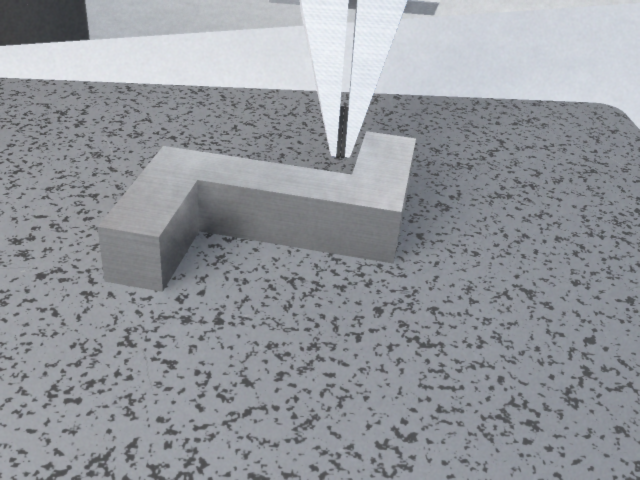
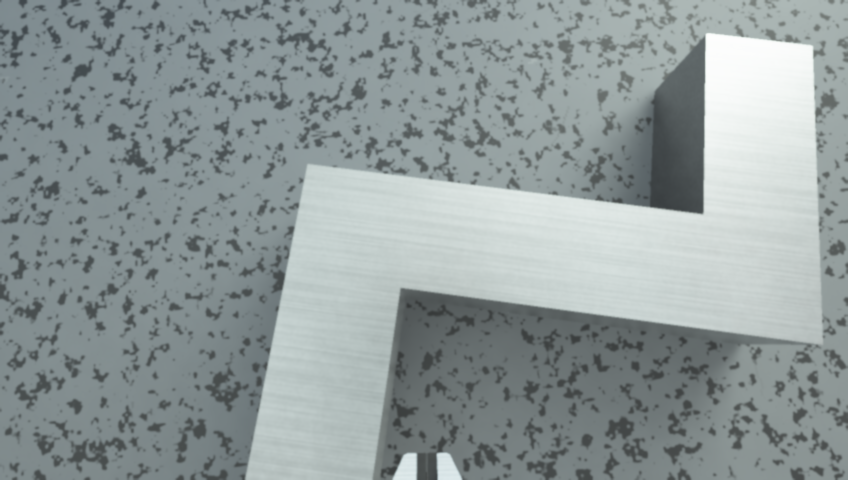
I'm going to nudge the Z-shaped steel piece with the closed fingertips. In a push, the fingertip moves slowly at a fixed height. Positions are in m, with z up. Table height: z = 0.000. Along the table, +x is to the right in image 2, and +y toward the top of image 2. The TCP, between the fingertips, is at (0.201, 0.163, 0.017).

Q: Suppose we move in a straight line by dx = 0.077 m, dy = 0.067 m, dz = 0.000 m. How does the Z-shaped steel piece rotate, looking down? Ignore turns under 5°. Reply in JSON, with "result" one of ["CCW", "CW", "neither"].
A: {"result": "CCW"}

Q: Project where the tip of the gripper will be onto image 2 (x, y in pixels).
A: (702, 201)
